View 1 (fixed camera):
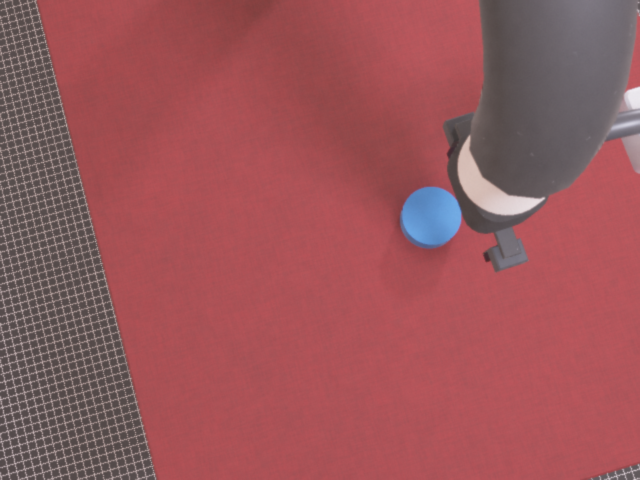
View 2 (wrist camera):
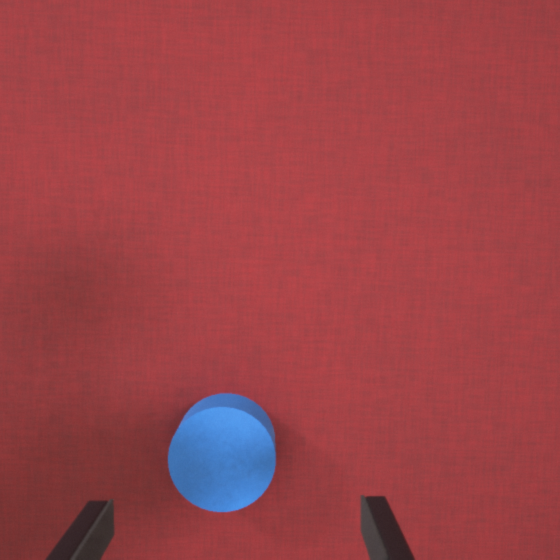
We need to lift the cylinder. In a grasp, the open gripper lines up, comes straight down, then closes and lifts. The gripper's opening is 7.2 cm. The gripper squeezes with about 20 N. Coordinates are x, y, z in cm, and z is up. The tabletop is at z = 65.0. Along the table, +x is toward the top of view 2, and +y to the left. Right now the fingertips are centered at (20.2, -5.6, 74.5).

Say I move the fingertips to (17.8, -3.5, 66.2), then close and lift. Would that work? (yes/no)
yes
